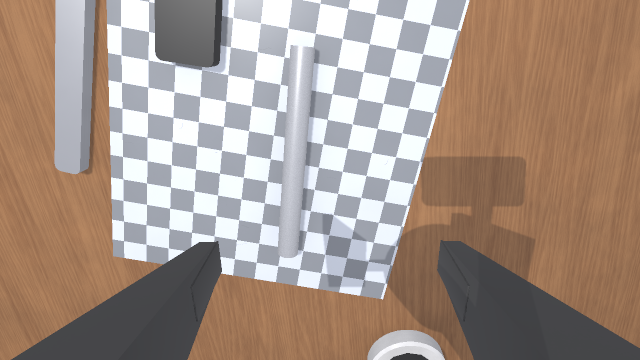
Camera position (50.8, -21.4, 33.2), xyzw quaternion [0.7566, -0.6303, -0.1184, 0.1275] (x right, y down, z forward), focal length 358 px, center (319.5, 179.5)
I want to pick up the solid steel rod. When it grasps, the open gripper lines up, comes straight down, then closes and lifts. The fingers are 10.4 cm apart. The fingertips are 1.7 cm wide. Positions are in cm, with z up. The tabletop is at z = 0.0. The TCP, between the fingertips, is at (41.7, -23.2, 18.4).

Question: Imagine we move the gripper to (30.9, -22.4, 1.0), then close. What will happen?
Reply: It swings in the fingers, since they grip too far from its center of mass.
